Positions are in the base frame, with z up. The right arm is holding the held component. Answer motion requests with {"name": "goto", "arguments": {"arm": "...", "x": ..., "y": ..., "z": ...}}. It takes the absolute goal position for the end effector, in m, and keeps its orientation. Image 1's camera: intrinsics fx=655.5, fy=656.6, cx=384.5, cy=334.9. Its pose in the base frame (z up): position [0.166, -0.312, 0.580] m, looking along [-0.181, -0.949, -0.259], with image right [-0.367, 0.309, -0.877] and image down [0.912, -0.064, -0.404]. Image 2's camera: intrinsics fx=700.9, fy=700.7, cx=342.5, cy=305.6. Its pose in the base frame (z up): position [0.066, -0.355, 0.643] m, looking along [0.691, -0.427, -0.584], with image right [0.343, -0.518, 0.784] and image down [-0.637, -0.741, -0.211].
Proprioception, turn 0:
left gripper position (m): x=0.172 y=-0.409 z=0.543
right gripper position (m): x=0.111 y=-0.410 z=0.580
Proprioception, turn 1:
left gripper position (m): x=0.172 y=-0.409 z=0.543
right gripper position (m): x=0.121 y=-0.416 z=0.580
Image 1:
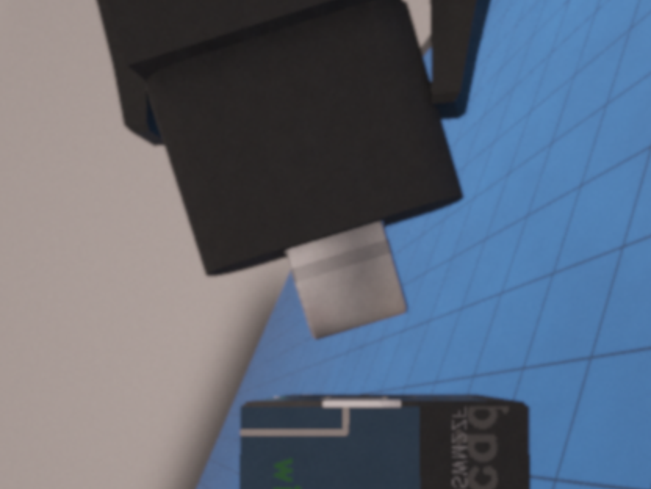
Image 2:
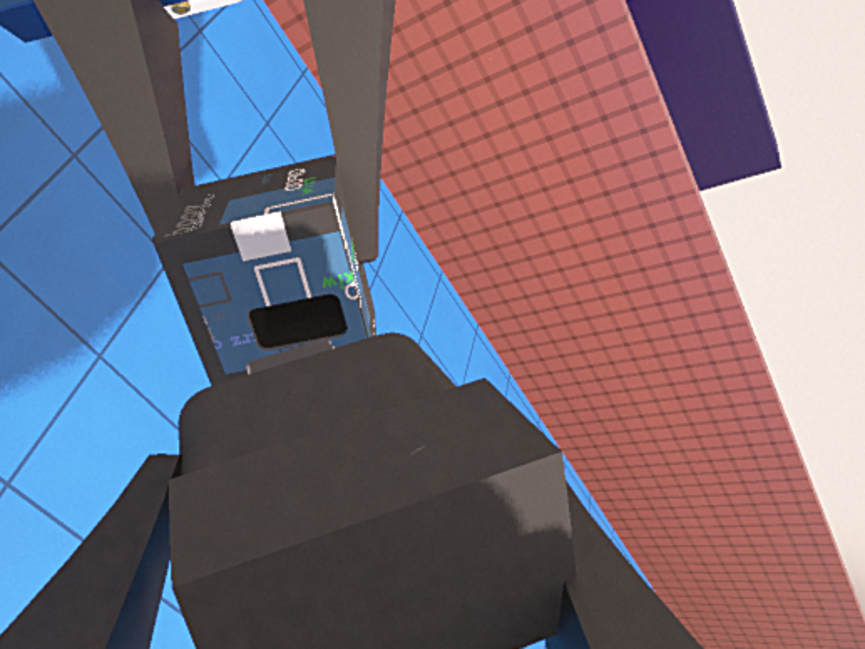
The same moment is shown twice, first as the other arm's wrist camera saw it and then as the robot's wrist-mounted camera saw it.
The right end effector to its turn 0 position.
{"name": "goto", "arguments": {"arm": "right", "x": 0.111, "y": -0.410, "z": 0.580}}
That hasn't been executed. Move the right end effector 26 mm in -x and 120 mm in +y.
{"name": "goto", "arguments": {"arm": "right", "x": 0.095, "y": -0.296, "z": 0.580}}
